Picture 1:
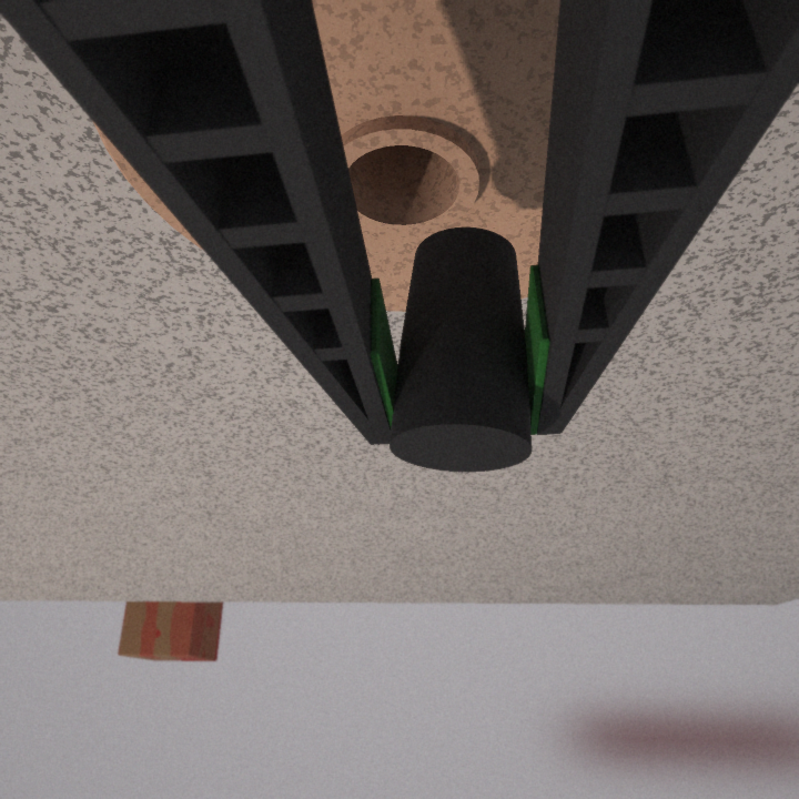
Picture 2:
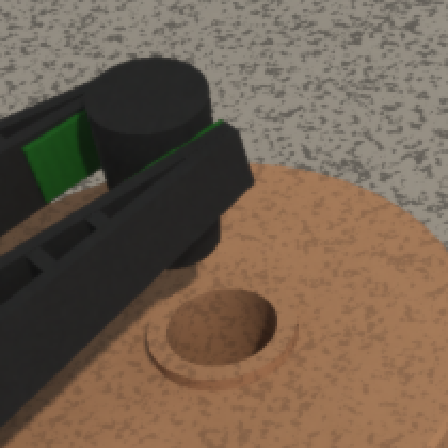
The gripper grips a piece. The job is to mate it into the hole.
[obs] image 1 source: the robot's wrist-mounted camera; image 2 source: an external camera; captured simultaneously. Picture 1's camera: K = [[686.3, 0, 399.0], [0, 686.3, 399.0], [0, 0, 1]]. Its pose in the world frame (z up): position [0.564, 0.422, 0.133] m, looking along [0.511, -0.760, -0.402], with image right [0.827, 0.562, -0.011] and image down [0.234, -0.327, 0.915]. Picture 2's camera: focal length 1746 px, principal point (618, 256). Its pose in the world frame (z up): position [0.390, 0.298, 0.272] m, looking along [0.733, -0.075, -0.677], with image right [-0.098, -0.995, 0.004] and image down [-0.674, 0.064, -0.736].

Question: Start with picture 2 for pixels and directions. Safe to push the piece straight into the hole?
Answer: No. Swing the piece's tail end 3° away from the viewer, pivoting on its tip. Shift the piece 4.6 mm to the right and 9.2 mm toward the viewer. Then push it straight in.
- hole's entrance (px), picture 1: (401, 188)
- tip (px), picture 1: (465, 258)
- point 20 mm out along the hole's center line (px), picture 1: (400, 289)
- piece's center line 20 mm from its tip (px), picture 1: (462, 372)
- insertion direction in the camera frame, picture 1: [0.01, -0.92, 0.40]
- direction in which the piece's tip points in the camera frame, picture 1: [0.06, -0.92, 0.40]
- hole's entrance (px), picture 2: (222, 326)
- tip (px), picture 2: (174, 237)
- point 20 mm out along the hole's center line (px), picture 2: (204, 242)
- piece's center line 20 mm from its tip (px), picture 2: (158, 150)
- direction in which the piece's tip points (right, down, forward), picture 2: [-0.04, 0.71, 0.70]
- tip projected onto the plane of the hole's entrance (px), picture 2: (188, 298)
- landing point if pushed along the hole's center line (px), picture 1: (462, 185)

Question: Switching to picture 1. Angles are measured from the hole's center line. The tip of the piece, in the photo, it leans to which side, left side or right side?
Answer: right
